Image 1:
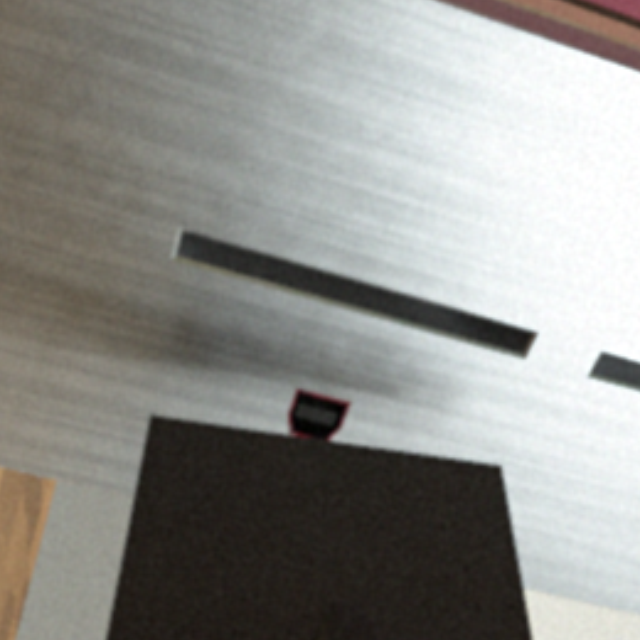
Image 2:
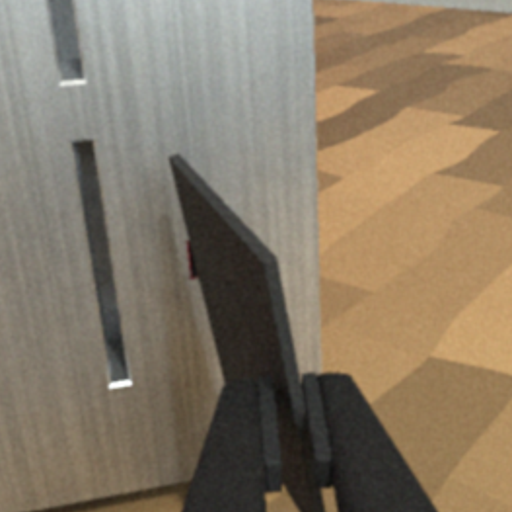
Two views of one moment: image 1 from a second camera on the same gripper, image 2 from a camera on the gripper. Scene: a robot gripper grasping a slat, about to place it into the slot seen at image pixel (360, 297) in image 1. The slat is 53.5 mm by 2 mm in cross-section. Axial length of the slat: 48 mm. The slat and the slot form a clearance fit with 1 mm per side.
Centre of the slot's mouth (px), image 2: [102, 271]
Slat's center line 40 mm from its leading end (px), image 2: [281, 389]
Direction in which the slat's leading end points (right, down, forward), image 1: [0.00, -0.69, 0.72]
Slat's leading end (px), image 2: [204, 280]
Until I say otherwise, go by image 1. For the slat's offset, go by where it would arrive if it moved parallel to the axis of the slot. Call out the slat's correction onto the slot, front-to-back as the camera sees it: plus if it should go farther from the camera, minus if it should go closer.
-18 mm
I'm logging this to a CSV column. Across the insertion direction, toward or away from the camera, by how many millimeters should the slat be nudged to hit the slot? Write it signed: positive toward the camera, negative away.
18
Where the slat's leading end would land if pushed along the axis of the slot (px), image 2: [196, 255]
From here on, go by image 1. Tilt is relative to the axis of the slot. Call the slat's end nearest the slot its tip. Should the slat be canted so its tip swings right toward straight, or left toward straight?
Left
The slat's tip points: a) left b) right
b
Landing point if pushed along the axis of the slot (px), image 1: [325, 405]
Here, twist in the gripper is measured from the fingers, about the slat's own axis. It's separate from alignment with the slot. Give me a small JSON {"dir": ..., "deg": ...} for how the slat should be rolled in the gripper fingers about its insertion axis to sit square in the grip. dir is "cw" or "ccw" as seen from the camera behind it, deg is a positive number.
{"dir": "cw", "deg": 8}
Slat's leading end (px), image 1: [328, 444]
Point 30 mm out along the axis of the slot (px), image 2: [107, 350]
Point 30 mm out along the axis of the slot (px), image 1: [376, 397]
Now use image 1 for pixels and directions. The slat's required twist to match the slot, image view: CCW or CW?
CW
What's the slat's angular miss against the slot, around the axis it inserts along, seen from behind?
7 degrees counterclockwise
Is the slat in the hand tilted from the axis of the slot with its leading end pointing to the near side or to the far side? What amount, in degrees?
Near side, 9 degrees
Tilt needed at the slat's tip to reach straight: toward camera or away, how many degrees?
Away, 9°
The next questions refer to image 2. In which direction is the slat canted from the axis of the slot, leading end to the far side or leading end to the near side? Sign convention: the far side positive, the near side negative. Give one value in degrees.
0
